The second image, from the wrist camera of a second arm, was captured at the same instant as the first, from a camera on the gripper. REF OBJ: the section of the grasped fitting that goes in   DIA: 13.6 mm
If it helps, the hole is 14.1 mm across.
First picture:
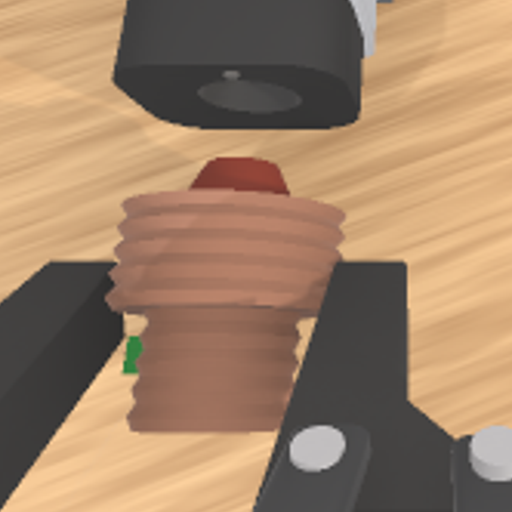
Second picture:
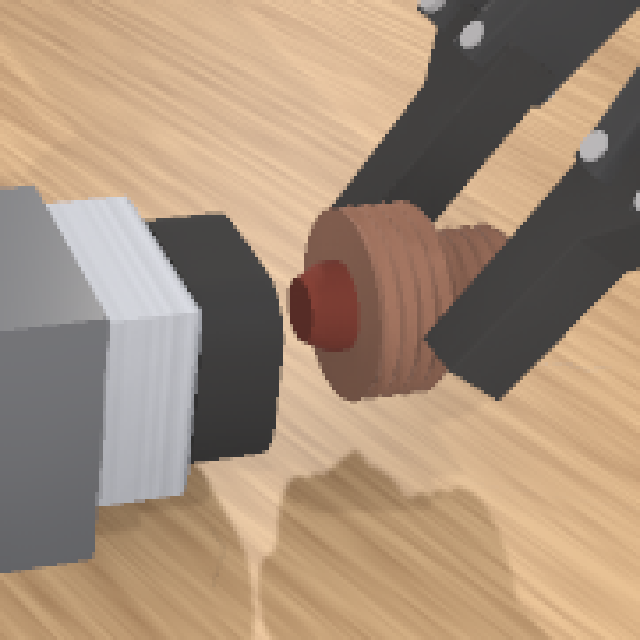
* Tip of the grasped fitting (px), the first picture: (243, 165)
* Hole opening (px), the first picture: (250, 97)
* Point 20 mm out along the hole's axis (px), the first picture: (233, 240)
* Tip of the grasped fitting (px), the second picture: (300, 310)
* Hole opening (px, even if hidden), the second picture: (237, 317)
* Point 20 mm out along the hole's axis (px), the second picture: (363, 301)
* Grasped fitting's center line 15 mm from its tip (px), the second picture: (392, 298)
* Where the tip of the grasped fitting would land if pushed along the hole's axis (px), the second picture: (237, 317)
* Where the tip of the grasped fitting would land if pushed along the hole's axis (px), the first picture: (251, 97)
